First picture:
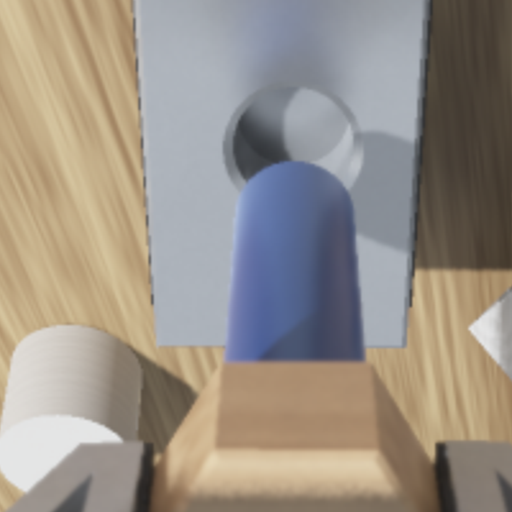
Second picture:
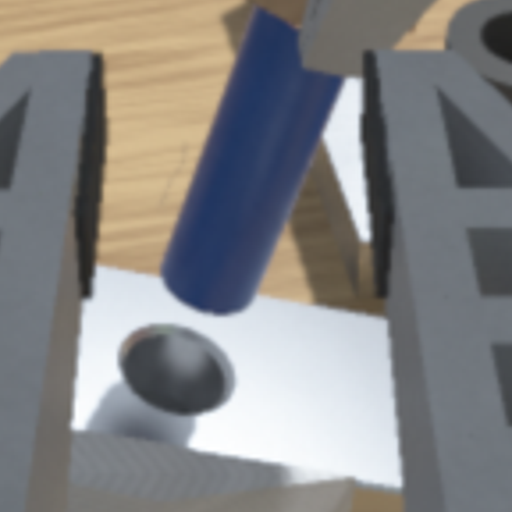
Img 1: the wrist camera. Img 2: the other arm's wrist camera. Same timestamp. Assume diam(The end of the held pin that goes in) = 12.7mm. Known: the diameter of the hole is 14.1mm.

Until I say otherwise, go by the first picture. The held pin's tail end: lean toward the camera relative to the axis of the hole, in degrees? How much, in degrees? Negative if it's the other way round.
0
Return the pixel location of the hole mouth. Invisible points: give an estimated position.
(293, 151)
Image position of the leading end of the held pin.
(294, 215)
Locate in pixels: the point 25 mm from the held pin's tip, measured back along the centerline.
(295, 332)
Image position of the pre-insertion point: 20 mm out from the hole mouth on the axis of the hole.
(293, 226)
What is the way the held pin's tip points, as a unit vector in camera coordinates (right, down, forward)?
[-0.01, -0.62, 0.78]
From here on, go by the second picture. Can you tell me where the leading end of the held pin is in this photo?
(206, 283)
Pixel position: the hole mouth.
(177, 368)
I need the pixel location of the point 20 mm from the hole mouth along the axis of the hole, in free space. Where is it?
(219, 261)
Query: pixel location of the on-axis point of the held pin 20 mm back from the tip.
(252, 165)
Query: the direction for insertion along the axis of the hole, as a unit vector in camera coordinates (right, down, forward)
[-0.29, 0.73, 0.62]
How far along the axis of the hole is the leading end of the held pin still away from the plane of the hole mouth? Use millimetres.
16.2 mm
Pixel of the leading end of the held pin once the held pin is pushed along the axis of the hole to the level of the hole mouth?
(173, 368)
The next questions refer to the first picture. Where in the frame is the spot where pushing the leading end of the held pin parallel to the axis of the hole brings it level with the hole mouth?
(294, 155)
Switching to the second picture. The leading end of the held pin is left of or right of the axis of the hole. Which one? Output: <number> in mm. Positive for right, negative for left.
-0.5
